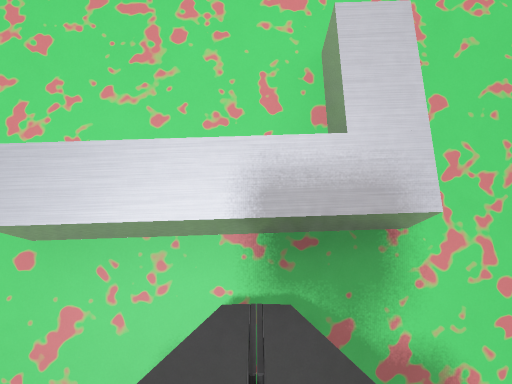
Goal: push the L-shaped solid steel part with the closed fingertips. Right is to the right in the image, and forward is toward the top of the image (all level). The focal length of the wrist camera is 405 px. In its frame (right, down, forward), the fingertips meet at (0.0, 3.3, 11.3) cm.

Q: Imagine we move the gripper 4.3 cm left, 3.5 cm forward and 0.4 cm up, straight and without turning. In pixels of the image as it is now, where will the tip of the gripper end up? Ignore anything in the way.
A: (108, 184)

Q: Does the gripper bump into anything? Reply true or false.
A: true
